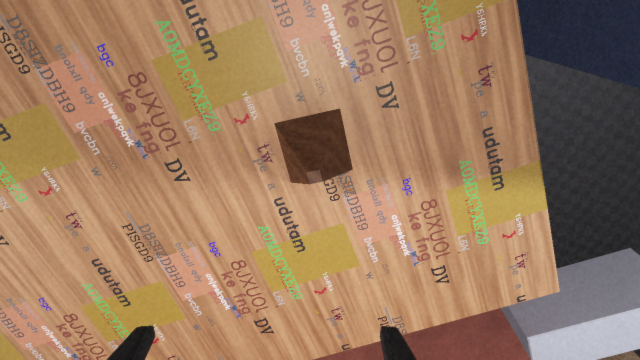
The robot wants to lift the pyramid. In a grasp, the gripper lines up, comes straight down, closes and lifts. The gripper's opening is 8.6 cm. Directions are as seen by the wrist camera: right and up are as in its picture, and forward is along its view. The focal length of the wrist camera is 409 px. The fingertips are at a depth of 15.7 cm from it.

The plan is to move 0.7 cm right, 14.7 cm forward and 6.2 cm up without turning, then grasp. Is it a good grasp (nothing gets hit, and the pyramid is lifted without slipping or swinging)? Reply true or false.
true

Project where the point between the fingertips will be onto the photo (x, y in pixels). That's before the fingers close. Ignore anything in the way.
[303, 173]

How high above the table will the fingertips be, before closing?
2.5 cm
